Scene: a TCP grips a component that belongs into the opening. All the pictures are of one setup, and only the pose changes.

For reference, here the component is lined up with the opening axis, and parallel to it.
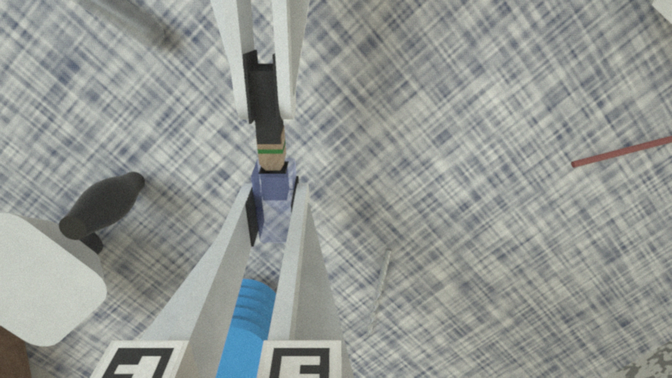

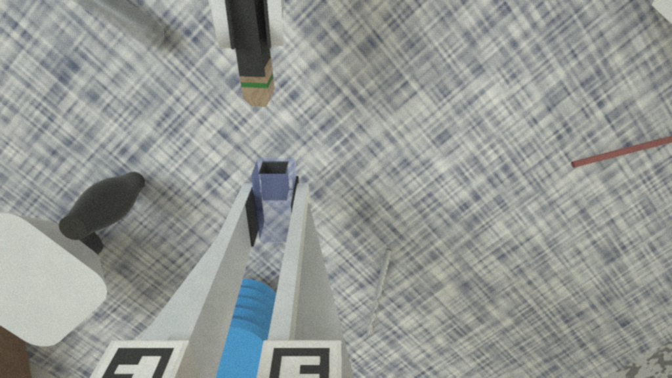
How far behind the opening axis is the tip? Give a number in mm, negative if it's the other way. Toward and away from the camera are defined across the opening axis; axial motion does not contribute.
+5

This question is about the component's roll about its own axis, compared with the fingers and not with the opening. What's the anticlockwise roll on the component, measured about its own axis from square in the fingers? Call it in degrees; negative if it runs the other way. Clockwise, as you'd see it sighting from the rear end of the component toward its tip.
-15

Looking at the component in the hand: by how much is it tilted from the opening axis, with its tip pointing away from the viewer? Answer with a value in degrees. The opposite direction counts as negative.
+7
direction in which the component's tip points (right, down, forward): [0.01, 0.78, 0.63]

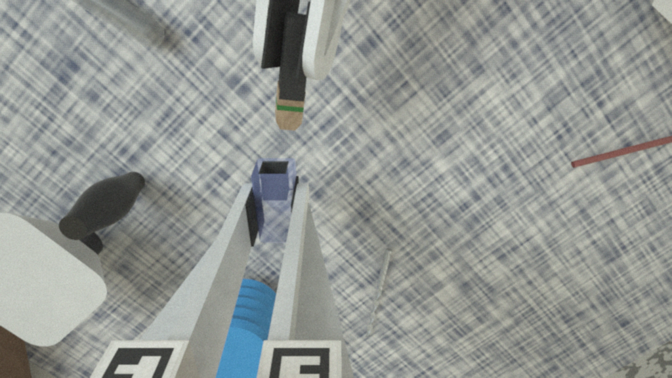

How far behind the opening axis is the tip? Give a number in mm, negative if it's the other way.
0

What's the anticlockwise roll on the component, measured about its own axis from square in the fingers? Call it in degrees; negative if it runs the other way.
+31

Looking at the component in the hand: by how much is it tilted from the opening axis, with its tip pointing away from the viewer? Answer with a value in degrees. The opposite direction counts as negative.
+2
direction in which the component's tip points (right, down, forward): [-0.16, 0.83, 0.53]

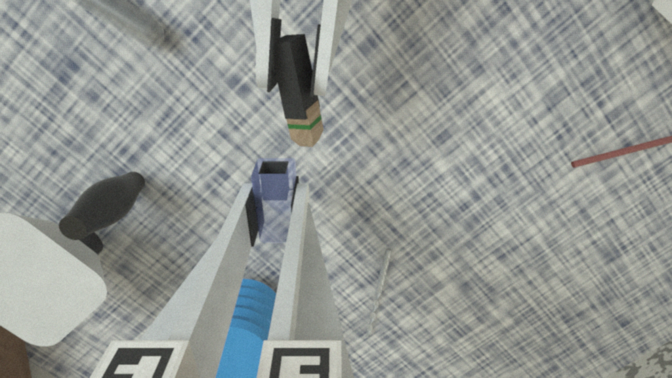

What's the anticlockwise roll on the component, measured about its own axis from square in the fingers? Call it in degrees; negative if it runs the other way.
-24

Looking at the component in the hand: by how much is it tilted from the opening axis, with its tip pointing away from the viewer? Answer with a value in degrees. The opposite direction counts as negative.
0
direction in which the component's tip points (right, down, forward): [0.15, 0.83, 0.54]

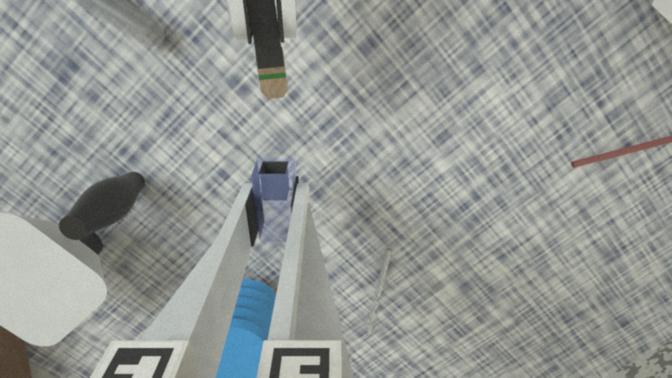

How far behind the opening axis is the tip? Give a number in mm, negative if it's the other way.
+4

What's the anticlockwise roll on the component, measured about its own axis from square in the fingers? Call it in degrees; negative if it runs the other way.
0

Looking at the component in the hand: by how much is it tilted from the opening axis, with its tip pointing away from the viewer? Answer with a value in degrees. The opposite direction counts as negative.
+8
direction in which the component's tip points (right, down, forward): [0.03, 0.76, 0.64]

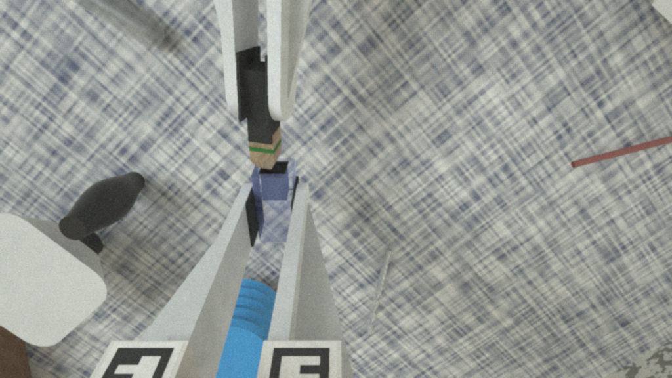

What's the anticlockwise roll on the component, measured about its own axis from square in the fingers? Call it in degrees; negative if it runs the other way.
0

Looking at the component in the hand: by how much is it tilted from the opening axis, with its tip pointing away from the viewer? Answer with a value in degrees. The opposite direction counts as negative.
+4
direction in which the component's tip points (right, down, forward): [-0.05, 0.82, 0.58]

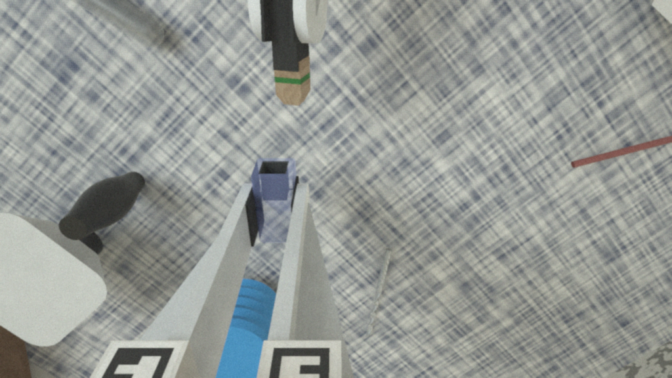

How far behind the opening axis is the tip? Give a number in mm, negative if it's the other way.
-1

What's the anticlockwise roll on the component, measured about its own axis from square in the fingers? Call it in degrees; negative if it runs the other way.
0

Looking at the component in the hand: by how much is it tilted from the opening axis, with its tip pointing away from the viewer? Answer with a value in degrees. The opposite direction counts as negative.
-1
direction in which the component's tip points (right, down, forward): [0.00, 0.85, 0.52]
